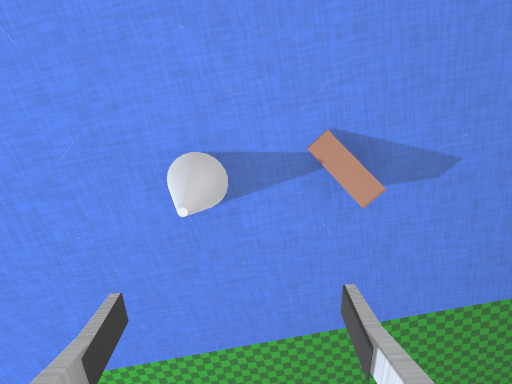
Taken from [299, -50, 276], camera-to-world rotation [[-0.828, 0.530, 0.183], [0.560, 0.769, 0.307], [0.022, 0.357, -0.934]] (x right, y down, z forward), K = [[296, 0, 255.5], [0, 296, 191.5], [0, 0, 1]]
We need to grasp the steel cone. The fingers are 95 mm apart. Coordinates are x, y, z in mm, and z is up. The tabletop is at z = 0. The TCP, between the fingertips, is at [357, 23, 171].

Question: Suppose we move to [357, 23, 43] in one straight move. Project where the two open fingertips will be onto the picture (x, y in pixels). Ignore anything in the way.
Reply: [184, 197] and [297, 193]

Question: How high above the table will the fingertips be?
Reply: 43 mm

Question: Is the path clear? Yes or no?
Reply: No

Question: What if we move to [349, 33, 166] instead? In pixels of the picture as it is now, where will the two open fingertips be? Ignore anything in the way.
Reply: [158, 304] and [363, 296]

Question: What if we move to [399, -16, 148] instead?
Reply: [27, 262] and [217, 255]

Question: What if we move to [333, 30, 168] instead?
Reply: [180, 289] and [394, 281]

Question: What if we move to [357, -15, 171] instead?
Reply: [60, 246] and [297, 237]

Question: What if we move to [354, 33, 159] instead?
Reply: [155, 300] and [349, 292]

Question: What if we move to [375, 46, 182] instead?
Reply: [122, 379] and [338, 370]

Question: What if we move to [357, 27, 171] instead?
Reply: [133, 314] and [346, 306]
